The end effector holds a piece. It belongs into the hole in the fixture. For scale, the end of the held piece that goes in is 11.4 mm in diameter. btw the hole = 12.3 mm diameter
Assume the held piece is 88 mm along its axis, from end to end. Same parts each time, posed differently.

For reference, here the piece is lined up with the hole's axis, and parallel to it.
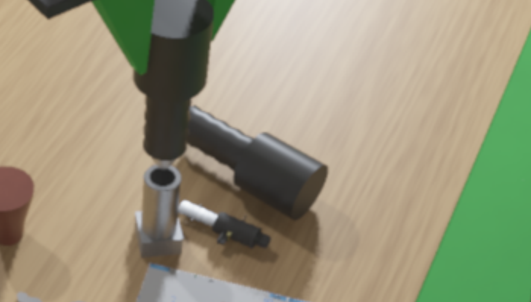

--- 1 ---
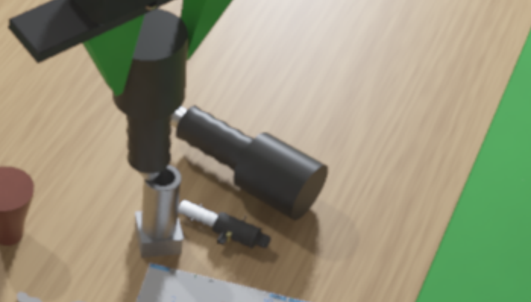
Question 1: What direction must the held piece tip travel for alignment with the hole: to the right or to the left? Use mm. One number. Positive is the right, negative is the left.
+6.2
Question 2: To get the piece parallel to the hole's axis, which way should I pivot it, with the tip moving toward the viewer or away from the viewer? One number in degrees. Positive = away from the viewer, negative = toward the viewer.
-3
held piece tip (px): [149, 174]
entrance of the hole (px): [162, 176]
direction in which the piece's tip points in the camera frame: [0.09, 0.65, 0.75]

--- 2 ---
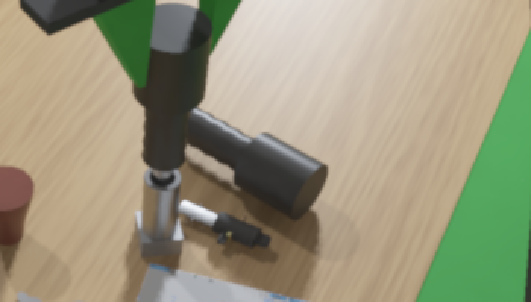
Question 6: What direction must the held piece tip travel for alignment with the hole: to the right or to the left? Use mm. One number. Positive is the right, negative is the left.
+0.2
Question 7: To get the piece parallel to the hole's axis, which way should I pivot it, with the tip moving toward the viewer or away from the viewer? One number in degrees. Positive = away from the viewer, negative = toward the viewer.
0
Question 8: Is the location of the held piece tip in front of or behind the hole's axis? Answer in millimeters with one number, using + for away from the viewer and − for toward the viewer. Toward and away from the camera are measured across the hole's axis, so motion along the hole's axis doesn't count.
-0.1
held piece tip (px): [162, 174]
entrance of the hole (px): [162, 176]
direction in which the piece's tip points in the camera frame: [0.04, 0.68, 0.73]
